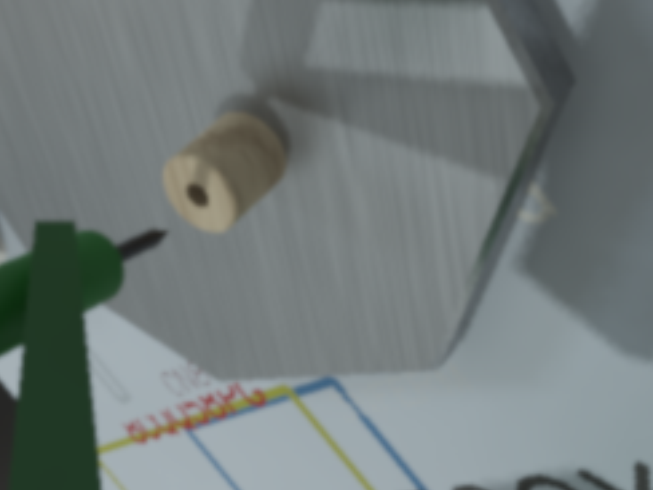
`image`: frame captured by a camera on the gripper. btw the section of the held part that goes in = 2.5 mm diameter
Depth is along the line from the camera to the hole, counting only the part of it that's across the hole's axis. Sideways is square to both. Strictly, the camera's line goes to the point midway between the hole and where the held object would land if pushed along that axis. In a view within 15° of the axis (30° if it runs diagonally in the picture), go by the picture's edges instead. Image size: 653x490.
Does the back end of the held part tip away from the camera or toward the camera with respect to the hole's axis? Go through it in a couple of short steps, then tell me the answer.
If it were straight, the held part would be seen about 55° from end-on
It's seen about 34° from end-on
Its back end leans 55 - 34 = 21° toward the camera, so its tip points away from the camera
Answer: Toward
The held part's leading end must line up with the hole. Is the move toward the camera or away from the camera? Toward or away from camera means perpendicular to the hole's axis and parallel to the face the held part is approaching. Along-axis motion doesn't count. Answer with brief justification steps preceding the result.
Tip at [167, 231], hole at [197, 195]
Gap along the axis ≈ 6.5 mm
Pushed straight in, it lands at [195, 206]
Its miss has a component of 8.4 px away from the camera
Scale that way ≈ 4.39 px/mm
Offset = 8.4 / 4.39 = 1.9 mm
Answer: Toward
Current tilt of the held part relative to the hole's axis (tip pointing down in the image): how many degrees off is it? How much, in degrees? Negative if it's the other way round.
9
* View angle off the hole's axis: 53 degrees
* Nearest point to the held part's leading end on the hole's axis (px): [168, 220]
